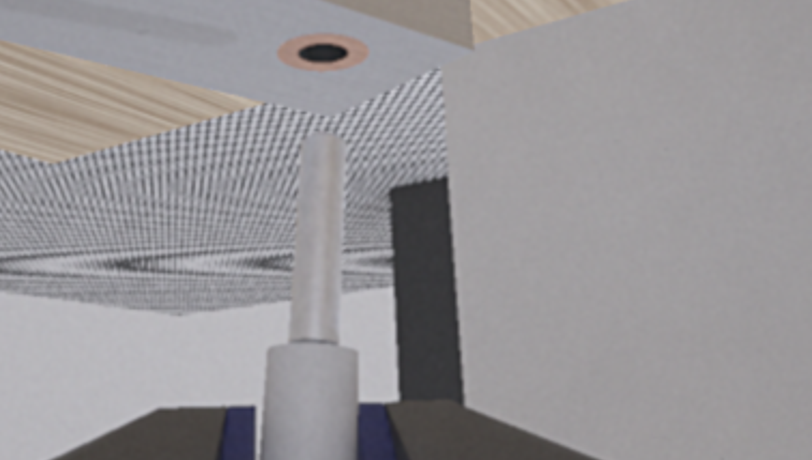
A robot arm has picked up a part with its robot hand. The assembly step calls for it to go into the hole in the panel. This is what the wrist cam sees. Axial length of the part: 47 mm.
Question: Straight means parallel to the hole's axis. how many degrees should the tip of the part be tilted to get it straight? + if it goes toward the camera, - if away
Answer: +5°
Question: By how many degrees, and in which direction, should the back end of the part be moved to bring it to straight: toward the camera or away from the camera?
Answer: 5°, away from the camera
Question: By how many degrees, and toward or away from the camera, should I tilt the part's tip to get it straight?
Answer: 5 degrees, toward the camera.
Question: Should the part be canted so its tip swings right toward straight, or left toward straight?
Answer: Left
